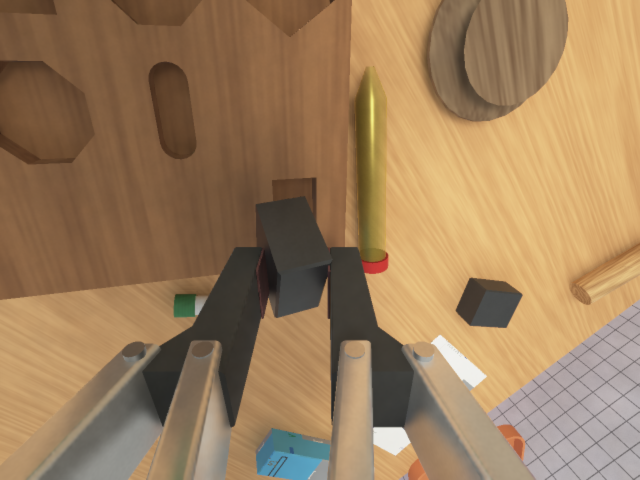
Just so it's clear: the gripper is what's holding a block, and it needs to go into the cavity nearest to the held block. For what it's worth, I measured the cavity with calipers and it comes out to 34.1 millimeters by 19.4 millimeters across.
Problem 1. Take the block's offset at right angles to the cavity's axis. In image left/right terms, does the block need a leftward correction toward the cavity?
No

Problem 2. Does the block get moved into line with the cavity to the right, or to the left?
right

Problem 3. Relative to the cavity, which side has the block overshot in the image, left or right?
Left

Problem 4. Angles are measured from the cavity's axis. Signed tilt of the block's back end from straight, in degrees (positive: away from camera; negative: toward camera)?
+31°

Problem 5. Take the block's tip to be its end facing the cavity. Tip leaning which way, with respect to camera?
Toward the camera.

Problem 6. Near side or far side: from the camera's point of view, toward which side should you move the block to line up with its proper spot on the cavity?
Far side
